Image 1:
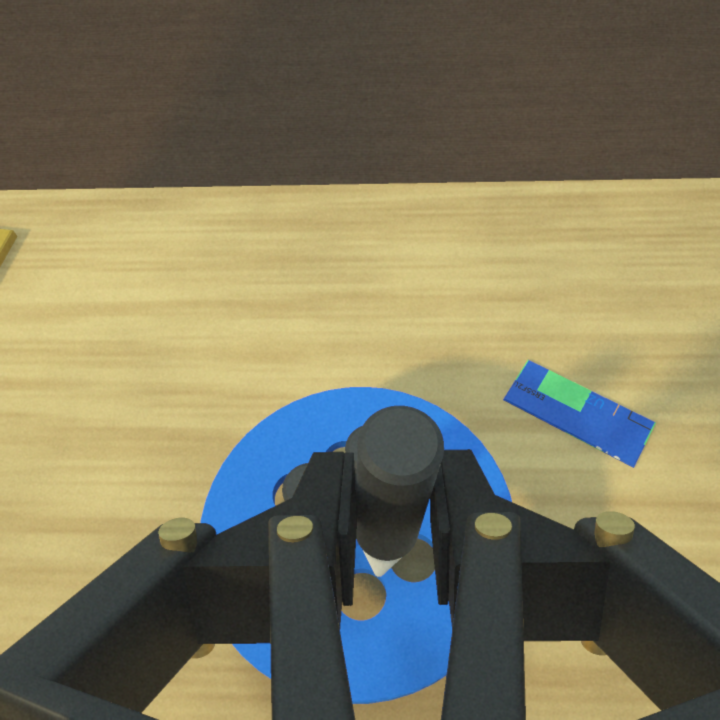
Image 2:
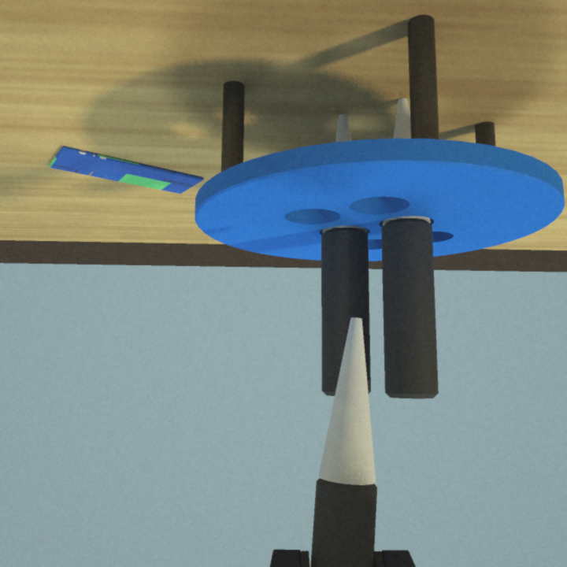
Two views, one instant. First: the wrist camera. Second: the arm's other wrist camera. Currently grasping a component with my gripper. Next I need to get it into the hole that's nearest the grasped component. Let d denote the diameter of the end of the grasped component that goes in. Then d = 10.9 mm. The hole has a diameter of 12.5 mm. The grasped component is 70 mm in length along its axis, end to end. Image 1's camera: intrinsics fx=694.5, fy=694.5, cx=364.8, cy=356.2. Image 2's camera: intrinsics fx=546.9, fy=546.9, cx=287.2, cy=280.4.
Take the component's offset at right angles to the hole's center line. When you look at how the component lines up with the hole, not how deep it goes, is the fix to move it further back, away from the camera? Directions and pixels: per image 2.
Yes
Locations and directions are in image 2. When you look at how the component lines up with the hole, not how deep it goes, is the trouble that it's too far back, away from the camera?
No
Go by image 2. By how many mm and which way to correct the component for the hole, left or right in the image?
5.1 mm right
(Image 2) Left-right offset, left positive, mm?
5.1 mm
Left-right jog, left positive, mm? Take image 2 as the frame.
-5.1 mm
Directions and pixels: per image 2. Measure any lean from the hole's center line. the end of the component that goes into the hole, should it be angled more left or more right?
left
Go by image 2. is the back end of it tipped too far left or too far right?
left
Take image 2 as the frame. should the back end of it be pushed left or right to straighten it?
right
